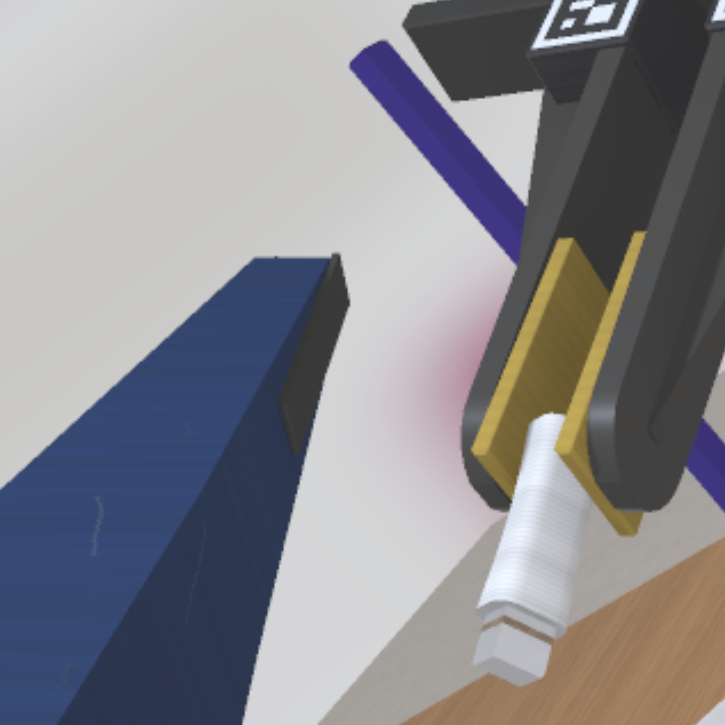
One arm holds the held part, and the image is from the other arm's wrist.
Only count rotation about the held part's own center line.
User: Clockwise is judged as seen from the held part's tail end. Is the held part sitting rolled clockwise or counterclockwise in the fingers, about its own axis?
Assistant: clockwise
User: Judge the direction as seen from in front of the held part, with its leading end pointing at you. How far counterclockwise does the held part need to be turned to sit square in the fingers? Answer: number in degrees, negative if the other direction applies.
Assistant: -29
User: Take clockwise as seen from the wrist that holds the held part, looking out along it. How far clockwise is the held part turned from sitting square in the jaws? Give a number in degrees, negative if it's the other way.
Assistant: +29
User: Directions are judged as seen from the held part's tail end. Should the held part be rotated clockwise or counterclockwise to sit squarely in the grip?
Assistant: counterclockwise
